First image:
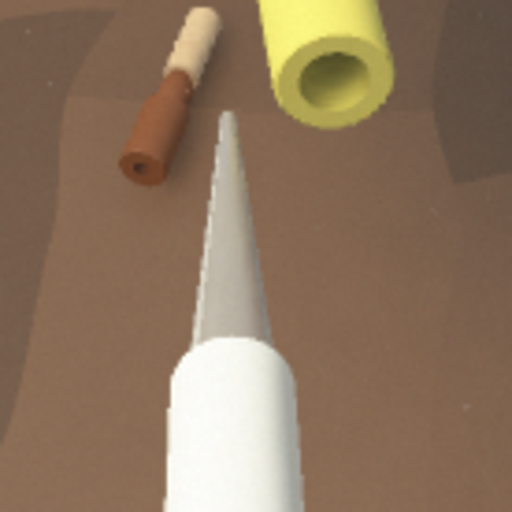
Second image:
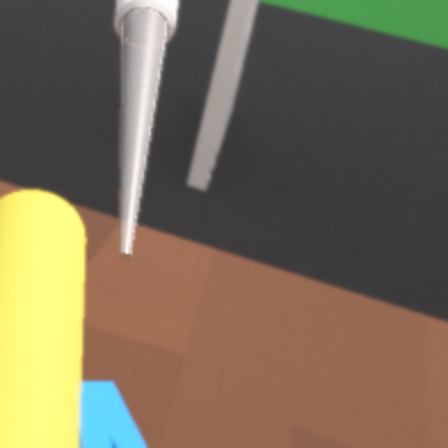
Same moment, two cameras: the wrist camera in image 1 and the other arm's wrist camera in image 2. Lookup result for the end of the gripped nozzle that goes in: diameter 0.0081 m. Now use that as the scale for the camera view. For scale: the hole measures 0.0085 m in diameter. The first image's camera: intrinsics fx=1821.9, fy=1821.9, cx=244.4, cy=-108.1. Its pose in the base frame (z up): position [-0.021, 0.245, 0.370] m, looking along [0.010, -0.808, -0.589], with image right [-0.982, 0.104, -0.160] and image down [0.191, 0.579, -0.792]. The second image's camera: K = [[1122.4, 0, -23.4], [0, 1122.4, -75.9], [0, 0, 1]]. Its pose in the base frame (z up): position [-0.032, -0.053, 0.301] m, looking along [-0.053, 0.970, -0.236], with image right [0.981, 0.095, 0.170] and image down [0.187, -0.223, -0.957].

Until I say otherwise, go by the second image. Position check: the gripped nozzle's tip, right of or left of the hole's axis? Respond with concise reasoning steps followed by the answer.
Tip at (124, 256), hole at (32, 235)
Gap along the axis ≈ 1.2 mm
Pushed straight in, it lands at (124, 261)
Its miss has a component of 92.9 px right
Scale that way ≈ 7.39 px/mm
Offset = 92.9 / 7.39 = 12.6 mm
So: Right
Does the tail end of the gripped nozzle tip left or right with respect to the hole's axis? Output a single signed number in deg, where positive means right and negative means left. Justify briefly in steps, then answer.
Tip at (124, 256)
50 mm back along its center line: (143, 41)
If it were straight, that would be at (120, 94)
The difference has a component of 19.9 px right
At about 5.7 px/mm, that's 19.9 / 5.7 = 3.5 mm
Its tail end leans asin(3.5 / 50) = 4° that way, so its tip points left
So: 4
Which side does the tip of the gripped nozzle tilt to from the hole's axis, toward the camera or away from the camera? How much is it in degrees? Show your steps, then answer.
Tip at (124, 256)
50 mm back along its center line: (143, 41)
If it were straight, that would be at (120, 94)
The difference has a component of 57.1 px toward the camera
At about 5.17 px/mm, that's 57.1 / 5.17 = 11.0 mm
Its tail end leans asin(11.0 / 50) = 13° that way, so its tip points away from the camera
So: Away, 13°
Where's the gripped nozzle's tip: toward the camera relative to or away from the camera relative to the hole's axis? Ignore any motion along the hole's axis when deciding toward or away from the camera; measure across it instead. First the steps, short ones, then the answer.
The second image: tip at (124, 256), hole at (32, 235)
The first image: tip at (228, 117), hole at (334, 82)
Let g be the gap along the axis, d the offset away from the second image's camera, and s the offset to the right in the second image
s ≈ 12.6 mm
In the second image it looks -1.2 mm out along the axis: 0.55 g - 0.84 d + 0.06 s = -1.2
In the first image it looks 1.4 mm out along the axis: 0.61 g + 0.78 d - 0.15 s = 1.4
Solving: g = 1.3 mm, d = 3.2 mm
So: Away
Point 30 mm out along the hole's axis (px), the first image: (373, 258)
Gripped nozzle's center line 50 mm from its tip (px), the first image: (232, 356)
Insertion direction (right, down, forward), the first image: [-0.09, -0.51, 0.85]
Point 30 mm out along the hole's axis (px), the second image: (44, 130)
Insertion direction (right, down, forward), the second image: [-0.11, 0.30, -0.95]
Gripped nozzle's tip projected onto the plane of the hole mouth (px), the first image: (227, 111)
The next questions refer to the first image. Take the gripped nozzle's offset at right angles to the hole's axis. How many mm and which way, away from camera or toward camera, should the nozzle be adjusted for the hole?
1.5 mm toward the camera.
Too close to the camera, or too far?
Too far.
